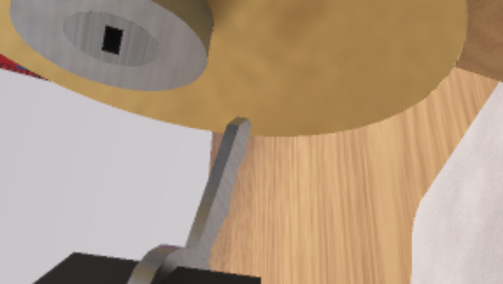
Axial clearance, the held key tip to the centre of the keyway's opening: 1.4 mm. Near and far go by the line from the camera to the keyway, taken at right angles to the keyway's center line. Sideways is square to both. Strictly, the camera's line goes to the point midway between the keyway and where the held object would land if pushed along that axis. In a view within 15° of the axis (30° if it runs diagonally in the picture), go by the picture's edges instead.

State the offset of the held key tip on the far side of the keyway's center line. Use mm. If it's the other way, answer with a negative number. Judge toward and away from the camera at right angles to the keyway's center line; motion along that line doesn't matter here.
11.0
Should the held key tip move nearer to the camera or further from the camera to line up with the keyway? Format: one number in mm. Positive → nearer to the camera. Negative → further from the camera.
11.0
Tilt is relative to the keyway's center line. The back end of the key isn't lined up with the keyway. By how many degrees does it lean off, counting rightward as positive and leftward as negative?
-8.4°
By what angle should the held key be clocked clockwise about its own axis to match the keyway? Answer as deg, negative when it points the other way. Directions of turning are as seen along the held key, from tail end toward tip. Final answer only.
27.1
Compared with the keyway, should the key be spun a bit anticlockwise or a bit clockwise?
clockwise
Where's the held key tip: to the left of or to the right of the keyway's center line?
right
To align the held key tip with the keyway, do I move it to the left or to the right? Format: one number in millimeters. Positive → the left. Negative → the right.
19.3
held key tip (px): (244, 121)
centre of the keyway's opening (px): (112, 40)
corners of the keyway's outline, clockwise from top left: (105, 24), (123, 29), (118, 54), (101, 50)
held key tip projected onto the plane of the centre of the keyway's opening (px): (245, 113)
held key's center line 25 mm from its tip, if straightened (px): (223, 263)
